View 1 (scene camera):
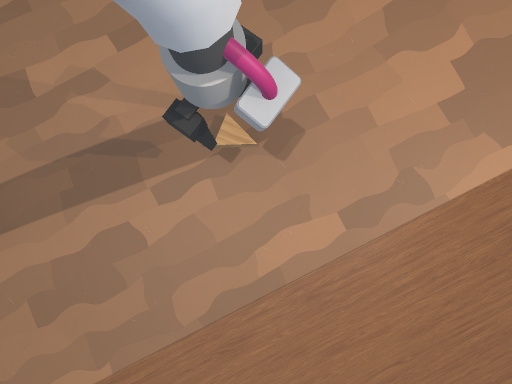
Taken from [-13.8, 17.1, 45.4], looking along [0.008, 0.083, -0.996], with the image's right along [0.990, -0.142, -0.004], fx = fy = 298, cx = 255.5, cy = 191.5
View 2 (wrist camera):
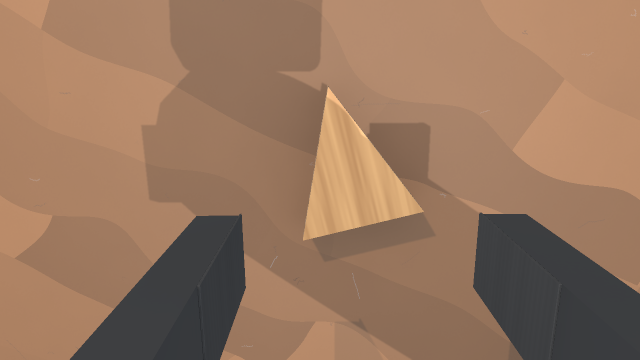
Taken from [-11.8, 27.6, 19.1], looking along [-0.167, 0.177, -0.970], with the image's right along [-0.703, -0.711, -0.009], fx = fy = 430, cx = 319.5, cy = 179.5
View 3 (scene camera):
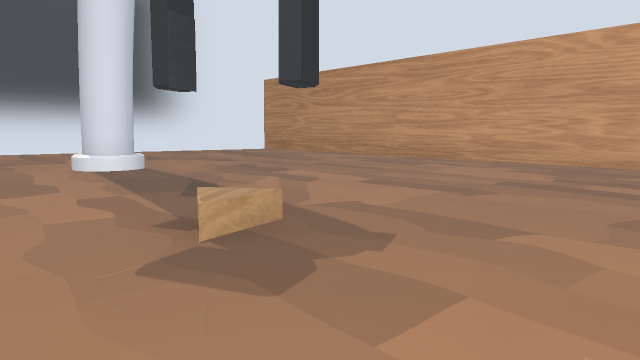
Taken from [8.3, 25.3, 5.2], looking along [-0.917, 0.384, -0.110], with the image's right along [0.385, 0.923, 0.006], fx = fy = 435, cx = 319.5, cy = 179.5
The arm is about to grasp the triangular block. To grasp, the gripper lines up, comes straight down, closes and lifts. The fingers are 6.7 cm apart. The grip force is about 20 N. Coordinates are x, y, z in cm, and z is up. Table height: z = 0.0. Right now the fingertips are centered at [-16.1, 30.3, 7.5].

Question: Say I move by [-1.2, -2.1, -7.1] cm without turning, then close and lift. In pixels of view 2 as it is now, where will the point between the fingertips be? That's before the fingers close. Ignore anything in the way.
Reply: [399, 174]

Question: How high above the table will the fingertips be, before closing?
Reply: 0.4 cm

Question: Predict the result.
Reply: A finger hits the triangular block on the way in.

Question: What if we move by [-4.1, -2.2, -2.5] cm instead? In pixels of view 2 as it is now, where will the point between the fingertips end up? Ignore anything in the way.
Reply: [479, 260]

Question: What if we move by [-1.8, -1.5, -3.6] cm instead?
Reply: [414, 219]
